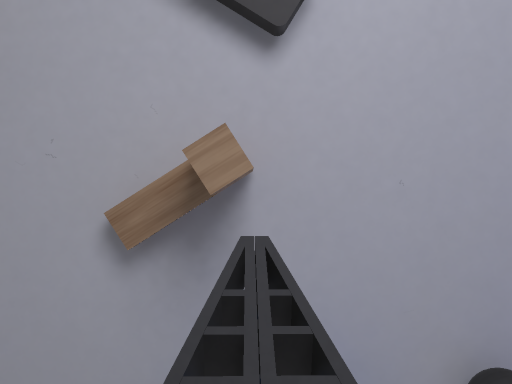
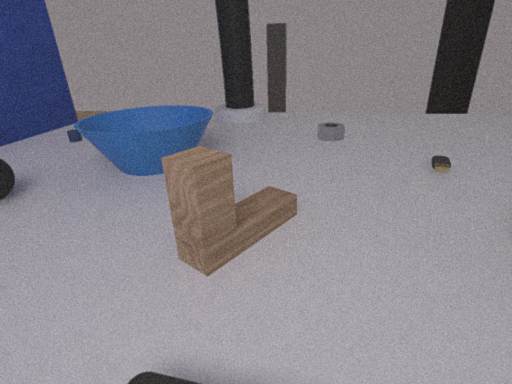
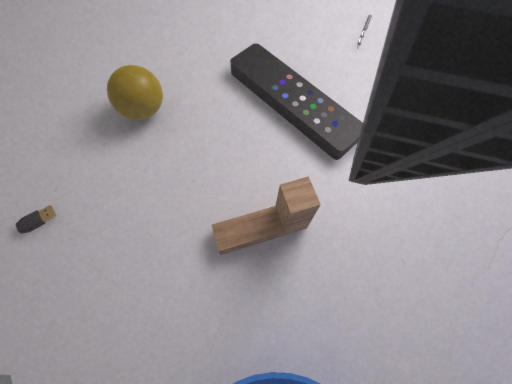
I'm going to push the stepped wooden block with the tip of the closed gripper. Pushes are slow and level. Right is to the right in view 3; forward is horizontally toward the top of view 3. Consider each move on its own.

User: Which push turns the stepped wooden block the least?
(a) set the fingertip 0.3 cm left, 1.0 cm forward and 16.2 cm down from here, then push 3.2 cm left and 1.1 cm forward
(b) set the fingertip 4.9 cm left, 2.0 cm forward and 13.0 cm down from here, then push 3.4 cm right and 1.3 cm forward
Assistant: (b)

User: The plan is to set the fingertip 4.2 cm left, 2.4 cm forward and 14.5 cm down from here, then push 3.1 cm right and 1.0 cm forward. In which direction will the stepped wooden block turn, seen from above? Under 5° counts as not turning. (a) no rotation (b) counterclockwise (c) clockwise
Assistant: a

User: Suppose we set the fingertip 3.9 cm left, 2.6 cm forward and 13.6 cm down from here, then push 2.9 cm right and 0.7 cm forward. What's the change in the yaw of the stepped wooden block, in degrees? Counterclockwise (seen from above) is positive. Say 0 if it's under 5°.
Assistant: 0

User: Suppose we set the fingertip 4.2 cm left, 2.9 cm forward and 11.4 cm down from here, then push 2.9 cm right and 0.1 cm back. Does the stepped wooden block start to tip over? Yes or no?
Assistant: No

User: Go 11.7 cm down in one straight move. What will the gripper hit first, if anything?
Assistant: Nothing
